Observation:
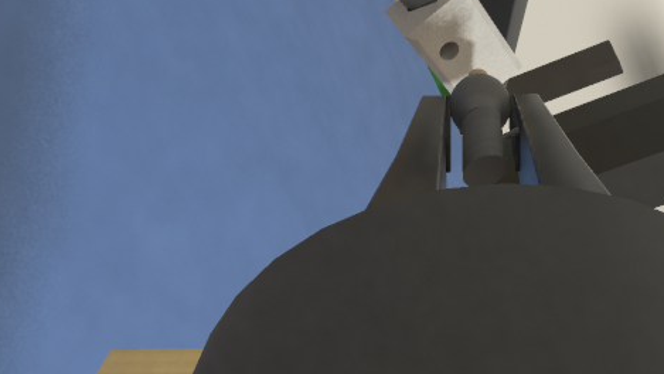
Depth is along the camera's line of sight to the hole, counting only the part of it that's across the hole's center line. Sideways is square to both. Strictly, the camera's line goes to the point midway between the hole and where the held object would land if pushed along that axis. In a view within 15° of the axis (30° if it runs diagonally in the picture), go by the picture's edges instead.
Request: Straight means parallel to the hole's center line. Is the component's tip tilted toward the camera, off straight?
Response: No.

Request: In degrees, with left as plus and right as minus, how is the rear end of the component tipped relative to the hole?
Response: +14°

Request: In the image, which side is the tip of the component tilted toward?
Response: Right

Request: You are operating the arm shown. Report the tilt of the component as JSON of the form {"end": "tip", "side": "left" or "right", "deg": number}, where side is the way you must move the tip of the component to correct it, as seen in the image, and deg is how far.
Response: {"end": "tip", "side": "left", "deg": 14}

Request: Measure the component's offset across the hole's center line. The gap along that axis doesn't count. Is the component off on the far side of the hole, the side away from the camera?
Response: Yes

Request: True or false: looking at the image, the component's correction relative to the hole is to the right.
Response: False

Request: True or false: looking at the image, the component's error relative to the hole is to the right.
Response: True
